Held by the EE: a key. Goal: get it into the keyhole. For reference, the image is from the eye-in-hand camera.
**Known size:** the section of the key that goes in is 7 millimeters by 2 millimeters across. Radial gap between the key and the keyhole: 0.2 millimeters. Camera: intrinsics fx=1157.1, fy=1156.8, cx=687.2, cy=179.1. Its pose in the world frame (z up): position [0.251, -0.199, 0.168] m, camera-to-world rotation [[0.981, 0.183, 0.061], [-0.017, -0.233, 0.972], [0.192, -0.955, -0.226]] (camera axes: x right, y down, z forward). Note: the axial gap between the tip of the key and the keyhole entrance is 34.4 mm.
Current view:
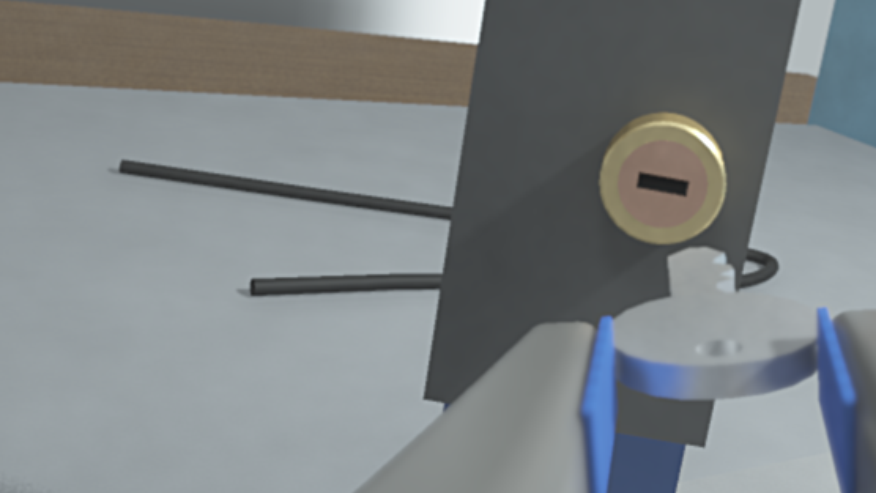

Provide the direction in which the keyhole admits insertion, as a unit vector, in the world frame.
[0.00, 1.00, 0.00]

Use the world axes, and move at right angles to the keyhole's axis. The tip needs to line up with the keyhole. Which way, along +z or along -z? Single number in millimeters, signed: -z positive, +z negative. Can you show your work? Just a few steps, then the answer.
Move right ≈ -4.2 mm, along [0.98, 0.00, 0.19]
Move down in the image ≈ -0.2 mm, along [0.19, 0.00, -0.98]
z: -4.2 × 0.19 + -0.2 × -0.98 = -0.6 mm
Answer: 0.6

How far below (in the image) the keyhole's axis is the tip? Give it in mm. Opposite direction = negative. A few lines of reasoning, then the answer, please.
Tip at (697, 256), keyhole at (662, 184)
Gap along the axis ≈ 34.4 mm
Pushed straight in, it lands at (691, 185)
Its miss has a component of 1.0 px down in the image
Scale that way ≈ 6.74 px/mm
Offset = 1.0 / 6.74 = 0.1 mm
Answer: 0.1

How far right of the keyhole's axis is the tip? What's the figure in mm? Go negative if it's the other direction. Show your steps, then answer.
Tip at (697, 256), keyhole at (662, 184)
Gap along the axis ≈ 34.4 mm
Pushed straight in, it lands at (691, 185)
Its miss has a component of 28.8 px right
Scale that way ≈ 6.94 px/mm
Offset = 28.8 / 6.94 = 4.1 mm
Answer: 4.1

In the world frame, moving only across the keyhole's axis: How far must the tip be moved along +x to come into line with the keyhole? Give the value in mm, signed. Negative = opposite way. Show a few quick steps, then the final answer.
Move right ≈ -4.2 mm, along [0.98, 0.00, 0.19]
Move down in the image ≈ -0.2 mm, along [0.19, 0.00, -0.98]
x: -4.2 × 0.98 + -0.2 × 0.19 = -4.2 mm
Answer: -4.2

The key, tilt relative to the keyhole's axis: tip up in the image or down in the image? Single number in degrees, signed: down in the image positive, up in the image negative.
1

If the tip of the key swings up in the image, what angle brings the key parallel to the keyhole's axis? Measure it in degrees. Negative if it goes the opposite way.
1

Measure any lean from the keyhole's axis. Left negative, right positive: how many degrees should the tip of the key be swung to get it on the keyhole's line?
2°

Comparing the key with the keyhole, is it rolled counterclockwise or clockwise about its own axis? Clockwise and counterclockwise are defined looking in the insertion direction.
Counterclockwise

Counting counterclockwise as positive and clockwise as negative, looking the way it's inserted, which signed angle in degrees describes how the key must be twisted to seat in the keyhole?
-14°

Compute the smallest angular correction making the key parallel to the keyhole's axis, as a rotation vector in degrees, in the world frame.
[2, 0, -1]

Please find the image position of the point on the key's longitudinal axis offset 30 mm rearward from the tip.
(716, 347)

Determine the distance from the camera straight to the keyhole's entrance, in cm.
16.7 cm

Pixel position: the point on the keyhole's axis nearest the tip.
(661, 255)
